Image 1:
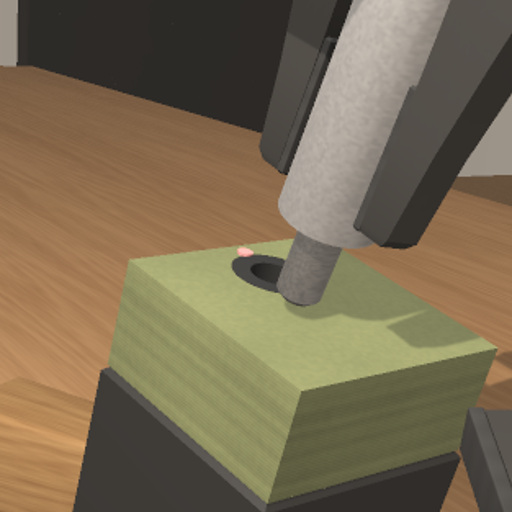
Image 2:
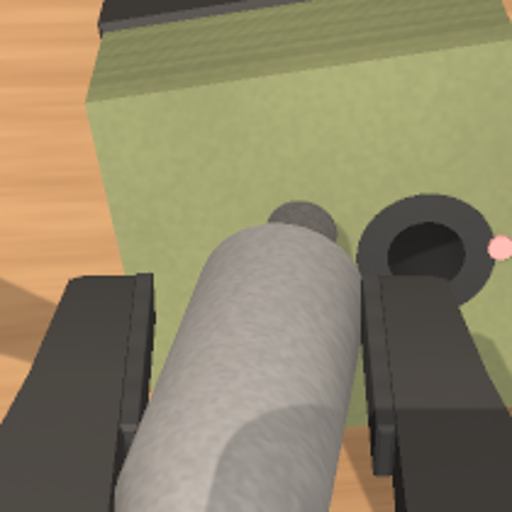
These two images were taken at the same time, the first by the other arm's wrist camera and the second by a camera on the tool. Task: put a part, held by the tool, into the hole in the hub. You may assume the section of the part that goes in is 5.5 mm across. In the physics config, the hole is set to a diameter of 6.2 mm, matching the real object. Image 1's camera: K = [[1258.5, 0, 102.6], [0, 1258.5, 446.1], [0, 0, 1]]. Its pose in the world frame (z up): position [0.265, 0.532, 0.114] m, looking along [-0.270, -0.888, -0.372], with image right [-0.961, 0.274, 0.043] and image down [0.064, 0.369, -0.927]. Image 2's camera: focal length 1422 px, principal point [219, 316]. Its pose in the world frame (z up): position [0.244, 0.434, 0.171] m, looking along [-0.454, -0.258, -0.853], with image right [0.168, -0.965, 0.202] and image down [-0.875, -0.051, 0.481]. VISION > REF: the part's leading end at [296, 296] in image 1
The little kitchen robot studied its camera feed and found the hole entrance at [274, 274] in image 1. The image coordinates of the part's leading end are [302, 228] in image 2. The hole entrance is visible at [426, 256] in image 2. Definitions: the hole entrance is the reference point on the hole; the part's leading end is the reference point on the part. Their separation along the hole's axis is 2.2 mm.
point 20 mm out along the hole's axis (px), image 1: [316, 120]
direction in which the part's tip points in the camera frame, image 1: [-0.23, 0.73, 0.65]
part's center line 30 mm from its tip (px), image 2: [235, 459]
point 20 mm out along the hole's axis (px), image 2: [456, 401]
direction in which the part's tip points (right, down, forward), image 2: [0.18, -0.51, 0.84]
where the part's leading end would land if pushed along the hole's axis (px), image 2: [302, 215]
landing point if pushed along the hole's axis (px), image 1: [292, 312]
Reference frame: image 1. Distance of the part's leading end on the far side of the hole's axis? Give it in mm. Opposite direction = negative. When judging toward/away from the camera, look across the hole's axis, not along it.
-10.0
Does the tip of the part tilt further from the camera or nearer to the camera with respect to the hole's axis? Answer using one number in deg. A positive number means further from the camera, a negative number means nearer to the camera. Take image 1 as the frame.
8
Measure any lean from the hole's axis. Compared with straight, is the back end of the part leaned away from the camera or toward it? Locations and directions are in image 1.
Toward the camera
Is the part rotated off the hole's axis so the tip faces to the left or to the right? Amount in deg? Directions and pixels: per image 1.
left, 5°
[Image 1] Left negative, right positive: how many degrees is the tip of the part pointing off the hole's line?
-5°
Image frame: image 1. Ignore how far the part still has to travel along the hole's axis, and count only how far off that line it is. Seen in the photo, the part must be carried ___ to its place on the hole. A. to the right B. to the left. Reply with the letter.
B
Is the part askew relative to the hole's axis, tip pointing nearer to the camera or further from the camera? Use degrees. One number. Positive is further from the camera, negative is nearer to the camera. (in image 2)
2
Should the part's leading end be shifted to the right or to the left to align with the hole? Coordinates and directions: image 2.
right
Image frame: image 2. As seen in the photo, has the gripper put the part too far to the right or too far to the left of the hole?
It has put it too far to the left.
